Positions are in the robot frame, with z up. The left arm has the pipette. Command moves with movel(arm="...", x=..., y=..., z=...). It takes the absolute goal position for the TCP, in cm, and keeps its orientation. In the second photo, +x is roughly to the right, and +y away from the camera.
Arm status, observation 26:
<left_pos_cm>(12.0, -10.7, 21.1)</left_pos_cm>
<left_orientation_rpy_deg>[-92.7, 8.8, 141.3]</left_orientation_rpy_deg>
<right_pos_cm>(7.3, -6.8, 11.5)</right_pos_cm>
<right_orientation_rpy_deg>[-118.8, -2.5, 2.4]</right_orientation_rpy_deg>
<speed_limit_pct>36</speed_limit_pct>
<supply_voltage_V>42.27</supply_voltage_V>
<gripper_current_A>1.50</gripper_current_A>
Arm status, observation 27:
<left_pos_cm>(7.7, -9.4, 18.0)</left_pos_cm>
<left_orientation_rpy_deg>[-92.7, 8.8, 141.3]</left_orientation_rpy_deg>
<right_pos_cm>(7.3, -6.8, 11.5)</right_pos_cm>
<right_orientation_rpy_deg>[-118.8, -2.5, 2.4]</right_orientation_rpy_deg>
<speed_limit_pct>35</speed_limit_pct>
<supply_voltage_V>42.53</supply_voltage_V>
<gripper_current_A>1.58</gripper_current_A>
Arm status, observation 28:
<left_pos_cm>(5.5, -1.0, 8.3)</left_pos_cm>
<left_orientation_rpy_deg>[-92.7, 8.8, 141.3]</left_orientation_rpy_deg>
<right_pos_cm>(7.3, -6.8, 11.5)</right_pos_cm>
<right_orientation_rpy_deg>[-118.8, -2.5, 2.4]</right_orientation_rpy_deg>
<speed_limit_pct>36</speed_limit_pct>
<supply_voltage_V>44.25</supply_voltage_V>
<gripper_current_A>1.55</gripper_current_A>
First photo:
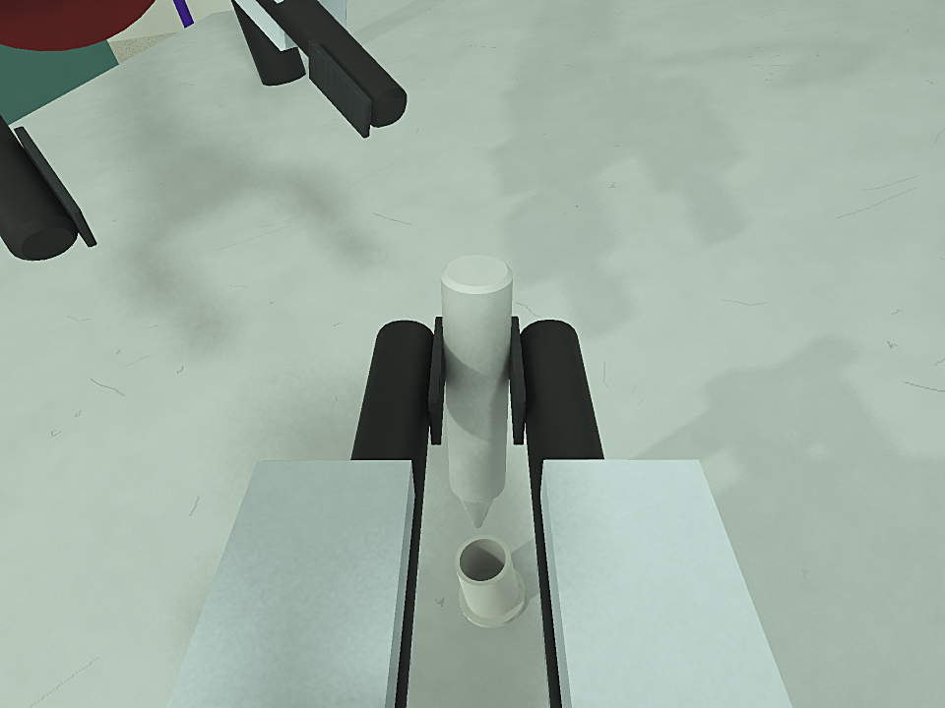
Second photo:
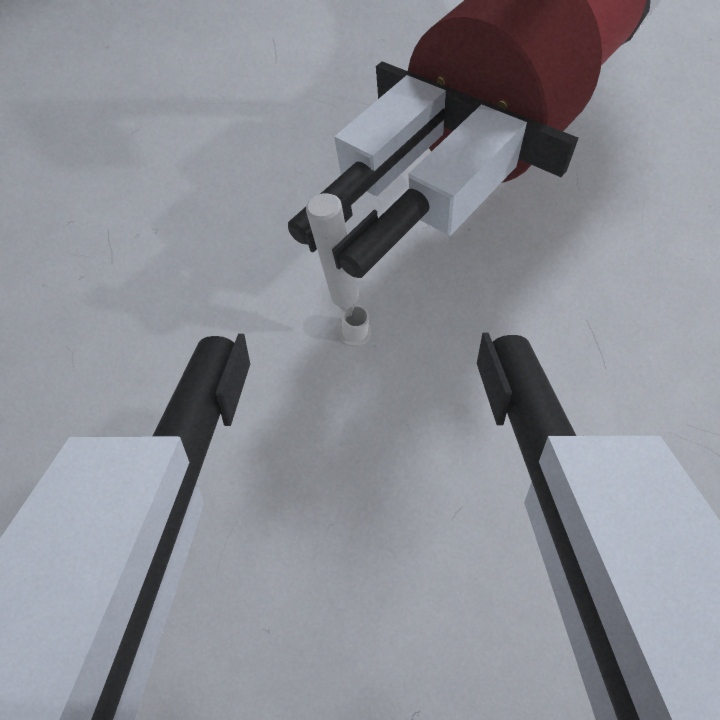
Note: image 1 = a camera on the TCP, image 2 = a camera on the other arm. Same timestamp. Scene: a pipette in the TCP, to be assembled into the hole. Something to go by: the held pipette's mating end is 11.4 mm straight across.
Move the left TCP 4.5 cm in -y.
movel(arm="left", x=5.5, y=-5.5, z=8.3)
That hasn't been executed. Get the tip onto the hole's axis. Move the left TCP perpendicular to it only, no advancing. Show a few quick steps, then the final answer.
Now at (5.5, -1.0, 8.3)
Move by (0.3, 0.4, 0.0)
x: 5.5 + 0.3 = 5.8
y: -1.0 + 0.4 = -0.6
z: 8.3 + 0.0 = 8.3
=> movel(arm="left", x=5.8, y=-0.6, z=8.3)
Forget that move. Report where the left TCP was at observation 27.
(7.7, -9.4, 18.0)
